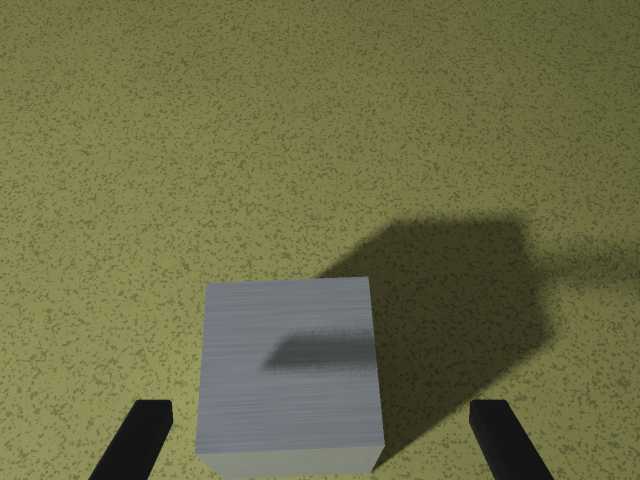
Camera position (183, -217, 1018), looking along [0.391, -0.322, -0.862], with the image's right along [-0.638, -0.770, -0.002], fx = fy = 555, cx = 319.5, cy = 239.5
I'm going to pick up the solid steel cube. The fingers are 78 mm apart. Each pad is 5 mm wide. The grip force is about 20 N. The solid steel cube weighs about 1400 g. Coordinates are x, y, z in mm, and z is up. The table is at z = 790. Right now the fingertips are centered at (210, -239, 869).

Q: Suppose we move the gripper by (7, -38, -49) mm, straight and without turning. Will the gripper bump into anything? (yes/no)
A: yes
